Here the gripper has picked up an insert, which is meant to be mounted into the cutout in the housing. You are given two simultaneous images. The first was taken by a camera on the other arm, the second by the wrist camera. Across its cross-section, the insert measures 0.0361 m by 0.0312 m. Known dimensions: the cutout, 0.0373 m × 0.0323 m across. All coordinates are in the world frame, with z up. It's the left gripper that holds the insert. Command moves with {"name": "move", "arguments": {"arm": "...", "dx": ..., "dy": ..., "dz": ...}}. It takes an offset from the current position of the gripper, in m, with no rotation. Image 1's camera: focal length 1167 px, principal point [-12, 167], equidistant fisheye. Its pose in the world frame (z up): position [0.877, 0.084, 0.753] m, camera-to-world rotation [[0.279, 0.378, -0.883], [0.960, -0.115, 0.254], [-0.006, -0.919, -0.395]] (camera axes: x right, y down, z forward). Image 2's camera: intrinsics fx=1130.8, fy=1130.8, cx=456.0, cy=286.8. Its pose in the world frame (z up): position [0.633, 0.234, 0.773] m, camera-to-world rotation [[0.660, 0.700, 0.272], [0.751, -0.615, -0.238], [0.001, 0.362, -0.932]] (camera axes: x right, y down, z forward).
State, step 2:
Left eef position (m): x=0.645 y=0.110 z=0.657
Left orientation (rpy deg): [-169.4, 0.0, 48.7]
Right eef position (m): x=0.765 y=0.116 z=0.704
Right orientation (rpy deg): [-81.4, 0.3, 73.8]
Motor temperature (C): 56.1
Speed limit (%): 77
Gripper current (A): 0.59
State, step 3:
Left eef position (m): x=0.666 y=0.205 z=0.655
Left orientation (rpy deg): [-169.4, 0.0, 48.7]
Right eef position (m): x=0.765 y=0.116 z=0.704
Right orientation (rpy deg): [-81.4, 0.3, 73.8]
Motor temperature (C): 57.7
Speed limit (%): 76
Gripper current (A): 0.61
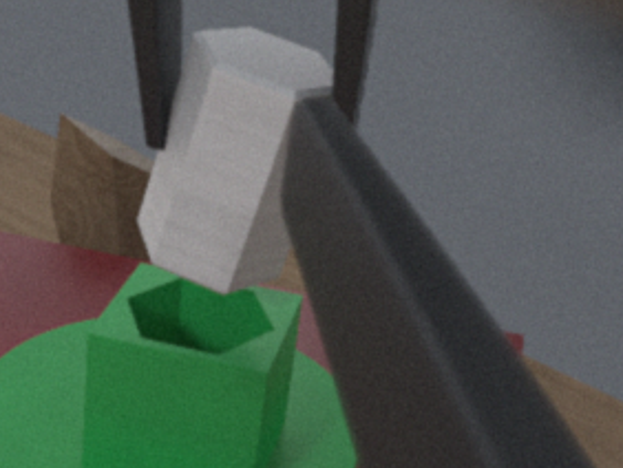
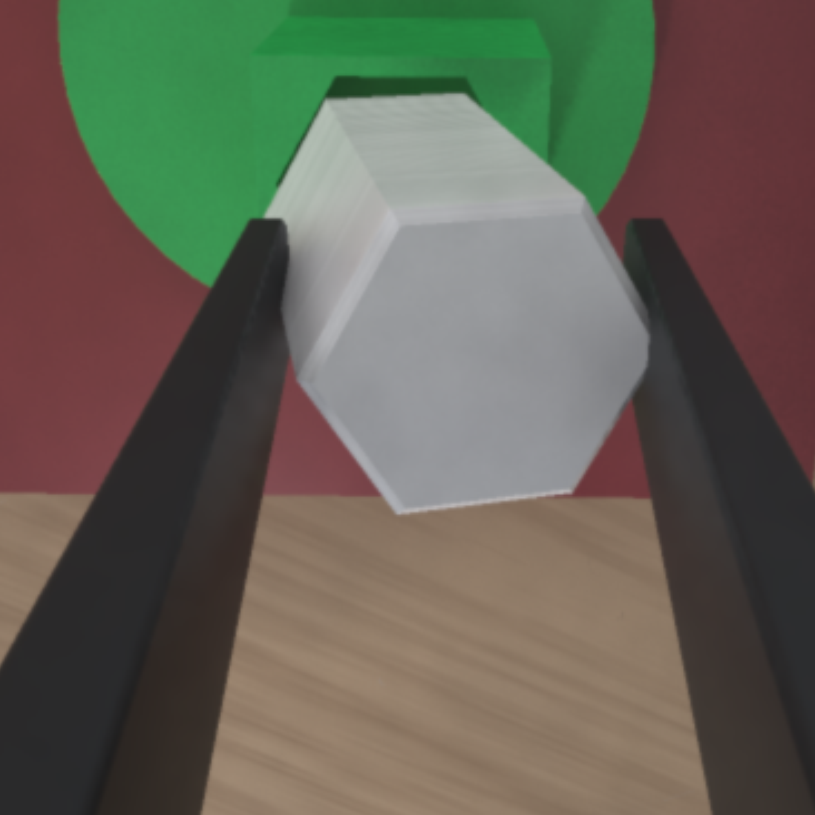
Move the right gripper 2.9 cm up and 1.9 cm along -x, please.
{"name": "move", "arguments": {"arm": "right", "dx": -0.019, "dy": 0.000, "dz": 0.029}}
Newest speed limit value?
76%
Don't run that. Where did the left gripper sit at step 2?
x=0.645 y=0.110 z=0.657
